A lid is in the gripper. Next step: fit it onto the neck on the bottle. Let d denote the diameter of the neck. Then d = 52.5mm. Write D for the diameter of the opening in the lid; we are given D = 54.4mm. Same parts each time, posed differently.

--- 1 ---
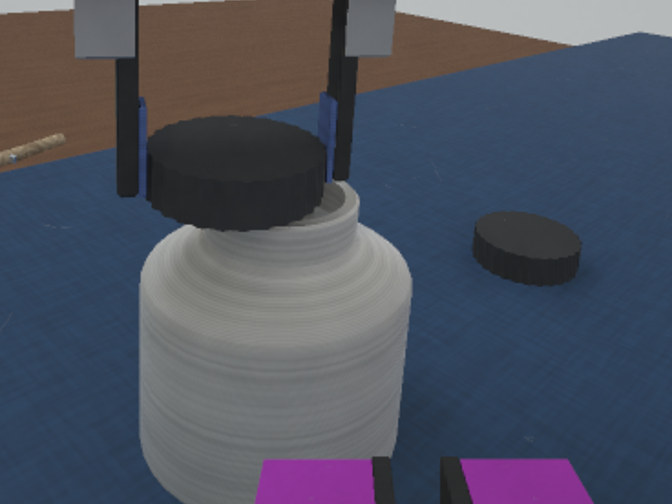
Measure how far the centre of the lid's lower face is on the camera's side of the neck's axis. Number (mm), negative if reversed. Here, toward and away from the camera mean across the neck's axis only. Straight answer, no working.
4.6

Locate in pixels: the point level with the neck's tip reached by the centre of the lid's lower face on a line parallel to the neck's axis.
(235, 197)

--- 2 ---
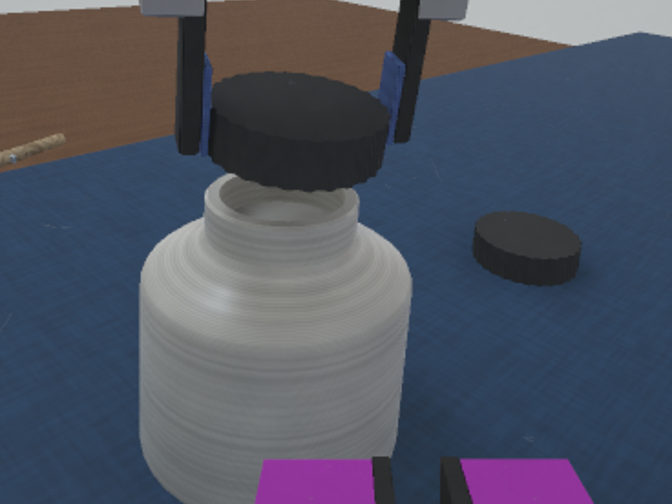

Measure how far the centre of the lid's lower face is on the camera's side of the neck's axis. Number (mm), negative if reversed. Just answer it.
8.3

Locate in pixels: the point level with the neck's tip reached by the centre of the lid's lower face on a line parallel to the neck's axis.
(290, 203)

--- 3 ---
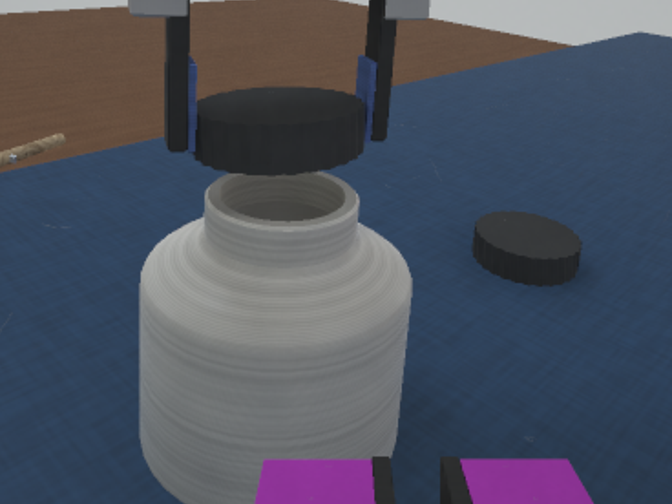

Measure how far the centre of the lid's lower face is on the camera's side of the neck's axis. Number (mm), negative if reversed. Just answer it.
-4.8

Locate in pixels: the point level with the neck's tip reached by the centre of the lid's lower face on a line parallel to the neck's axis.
(277, 187)

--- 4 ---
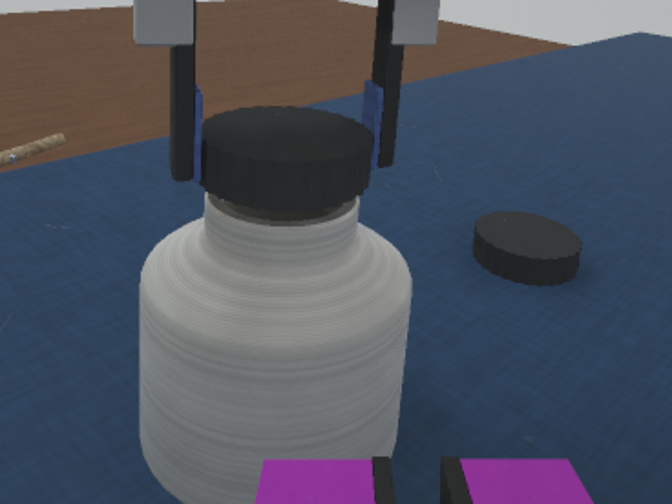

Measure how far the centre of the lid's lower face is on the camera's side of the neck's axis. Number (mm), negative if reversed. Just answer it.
0.0

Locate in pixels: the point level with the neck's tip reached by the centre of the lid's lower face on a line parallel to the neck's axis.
(283, 193)

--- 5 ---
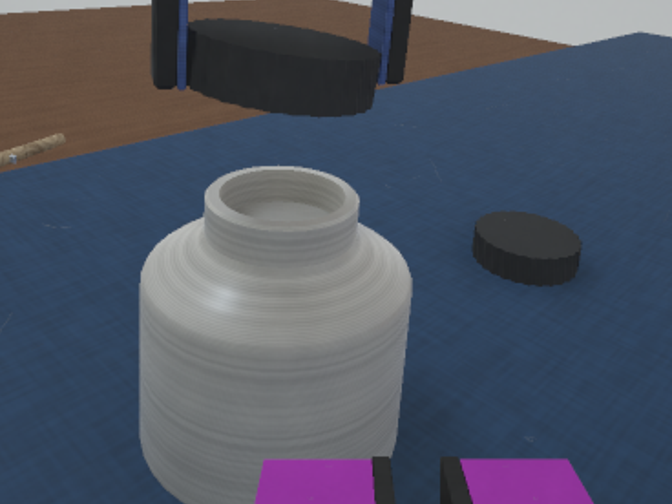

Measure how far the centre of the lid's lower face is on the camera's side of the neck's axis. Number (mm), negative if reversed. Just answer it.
16.8

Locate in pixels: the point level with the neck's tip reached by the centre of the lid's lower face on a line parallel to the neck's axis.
(271, 214)

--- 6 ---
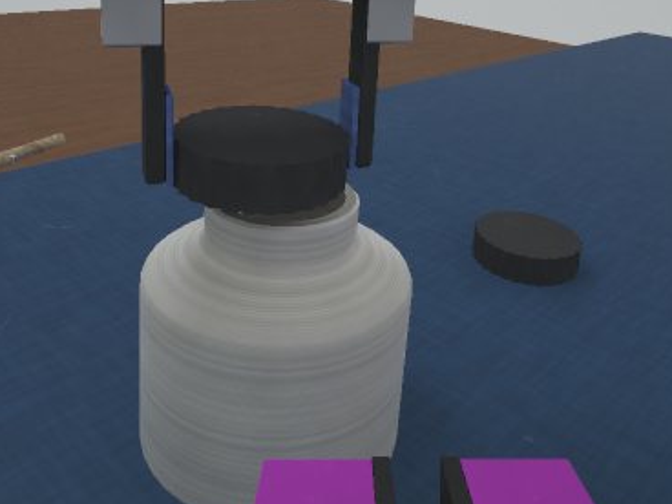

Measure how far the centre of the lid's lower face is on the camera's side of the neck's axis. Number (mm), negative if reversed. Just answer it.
2.7

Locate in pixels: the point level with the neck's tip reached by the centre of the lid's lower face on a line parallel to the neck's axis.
(258, 195)

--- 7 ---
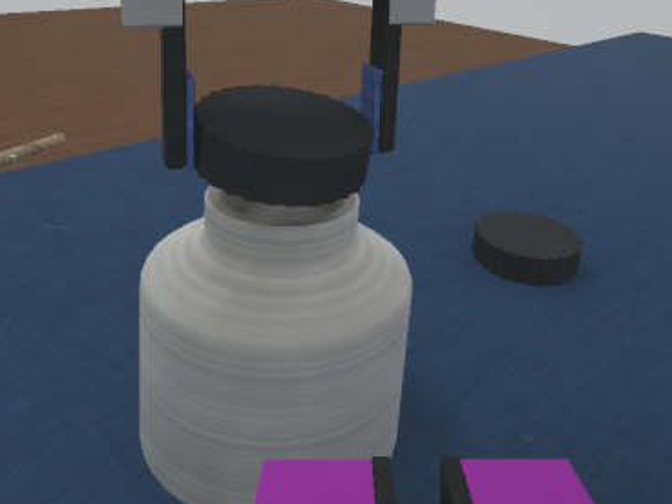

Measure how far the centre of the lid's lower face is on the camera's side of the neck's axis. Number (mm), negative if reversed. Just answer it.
5.2

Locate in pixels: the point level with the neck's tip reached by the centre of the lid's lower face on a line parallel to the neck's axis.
(277, 199)

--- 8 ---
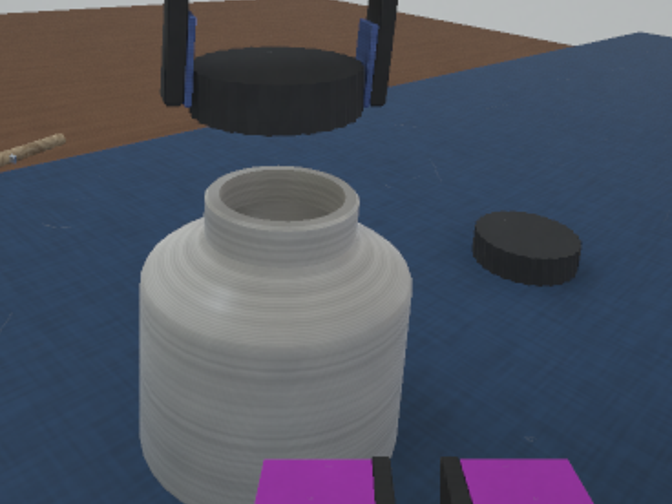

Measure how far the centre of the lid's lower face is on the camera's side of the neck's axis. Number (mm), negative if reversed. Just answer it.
-5.3

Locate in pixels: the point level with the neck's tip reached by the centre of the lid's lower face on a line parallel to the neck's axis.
(273, 186)
